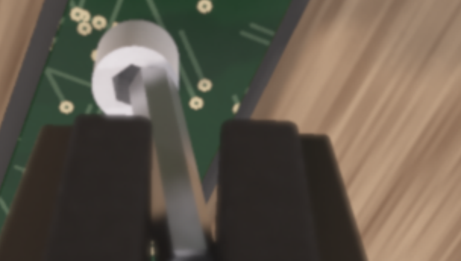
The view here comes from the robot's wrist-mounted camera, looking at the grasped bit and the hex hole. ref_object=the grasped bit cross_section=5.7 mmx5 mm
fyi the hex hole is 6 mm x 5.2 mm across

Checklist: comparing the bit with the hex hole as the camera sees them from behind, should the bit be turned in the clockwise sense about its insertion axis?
Yes
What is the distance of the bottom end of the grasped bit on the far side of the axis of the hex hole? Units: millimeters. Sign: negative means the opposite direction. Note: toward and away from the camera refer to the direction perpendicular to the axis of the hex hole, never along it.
-0.5
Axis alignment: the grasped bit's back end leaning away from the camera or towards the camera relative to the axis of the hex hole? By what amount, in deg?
0 degrees
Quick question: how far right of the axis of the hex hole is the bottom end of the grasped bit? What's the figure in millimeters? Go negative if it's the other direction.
2.0
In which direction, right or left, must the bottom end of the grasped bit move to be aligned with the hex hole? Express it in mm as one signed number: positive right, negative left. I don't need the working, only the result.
-2.0
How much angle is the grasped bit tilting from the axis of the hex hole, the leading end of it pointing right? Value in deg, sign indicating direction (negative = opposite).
-6
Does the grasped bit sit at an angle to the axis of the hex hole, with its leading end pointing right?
no
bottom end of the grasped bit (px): (152, 85)
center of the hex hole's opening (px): (135, 86)
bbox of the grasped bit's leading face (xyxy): [129, 66, 175, 104]
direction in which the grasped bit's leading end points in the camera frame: [-0.14, -0.57, 0.81]
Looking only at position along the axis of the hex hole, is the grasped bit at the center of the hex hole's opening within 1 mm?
yes
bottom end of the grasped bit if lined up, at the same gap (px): (135, 88)
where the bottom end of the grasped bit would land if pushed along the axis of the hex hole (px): (152, 84)
